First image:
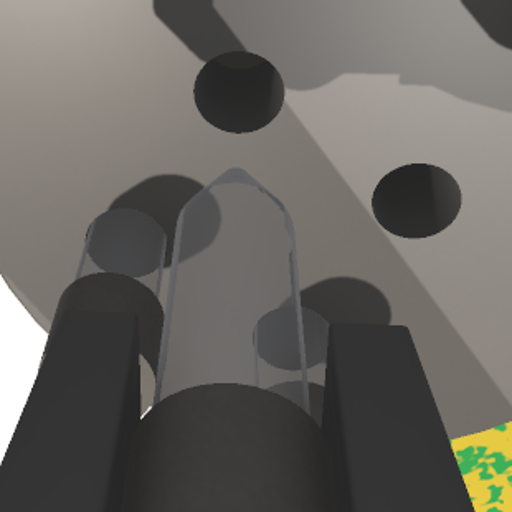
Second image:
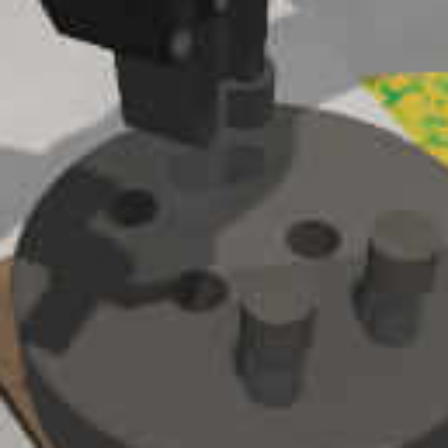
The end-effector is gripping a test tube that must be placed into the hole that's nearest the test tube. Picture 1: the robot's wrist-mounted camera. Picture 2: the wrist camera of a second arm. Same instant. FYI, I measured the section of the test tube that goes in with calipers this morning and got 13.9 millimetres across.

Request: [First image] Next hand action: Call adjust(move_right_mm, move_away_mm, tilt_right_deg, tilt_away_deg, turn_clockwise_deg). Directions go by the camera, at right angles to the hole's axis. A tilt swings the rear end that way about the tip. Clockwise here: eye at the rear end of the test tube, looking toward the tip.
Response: adjust(0.2, 0.2, 0, 0, 0)
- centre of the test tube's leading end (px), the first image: [236, 178]
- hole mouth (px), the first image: [238, 93]
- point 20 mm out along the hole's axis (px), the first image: [237, 155]
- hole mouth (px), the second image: [198, 291]
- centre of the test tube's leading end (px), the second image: [195, 217]
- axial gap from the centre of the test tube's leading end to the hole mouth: 26.6 mm
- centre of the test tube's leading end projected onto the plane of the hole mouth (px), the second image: [197, 291]
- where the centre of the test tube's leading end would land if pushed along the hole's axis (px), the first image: [237, 91]
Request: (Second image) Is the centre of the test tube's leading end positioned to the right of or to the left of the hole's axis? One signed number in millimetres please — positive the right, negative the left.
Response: -0.3
